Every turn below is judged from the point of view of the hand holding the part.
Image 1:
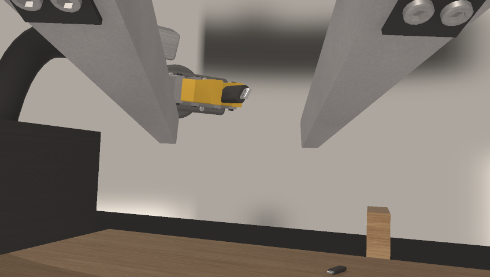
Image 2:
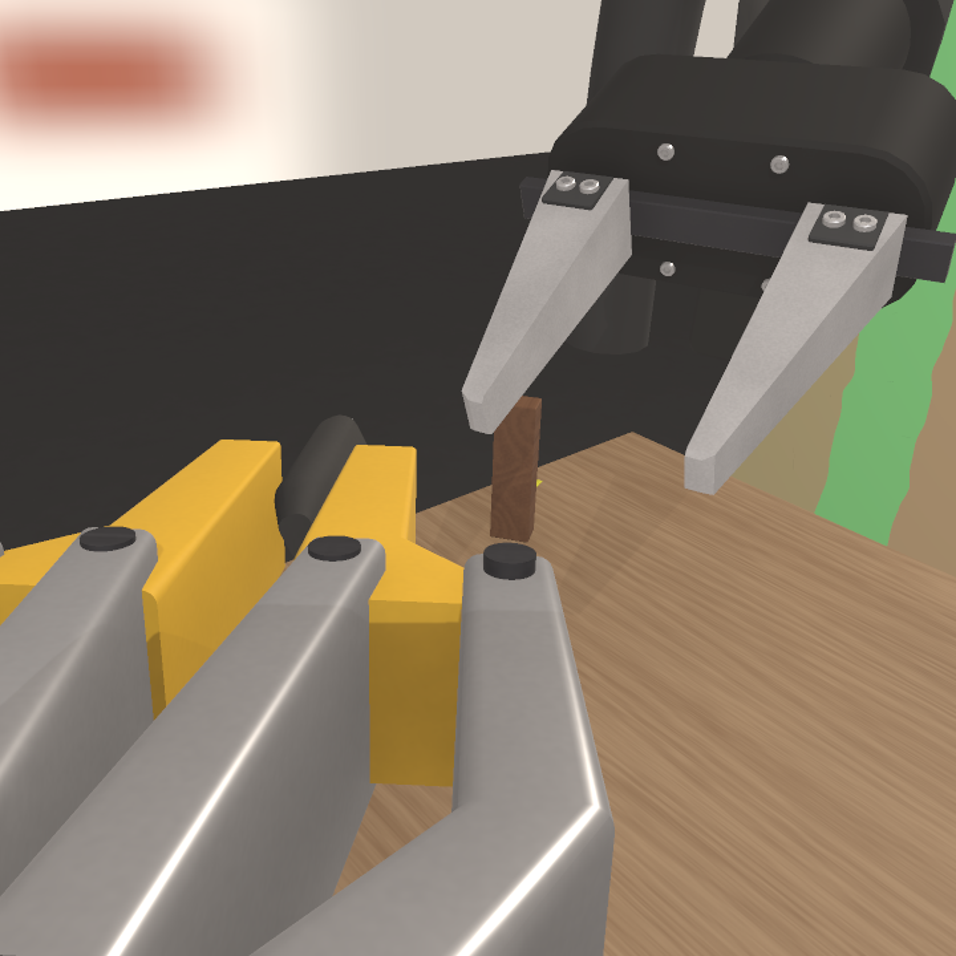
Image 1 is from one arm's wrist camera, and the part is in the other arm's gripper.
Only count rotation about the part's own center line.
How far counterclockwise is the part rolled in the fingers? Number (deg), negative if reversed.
+26
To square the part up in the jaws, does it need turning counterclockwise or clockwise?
clockwise
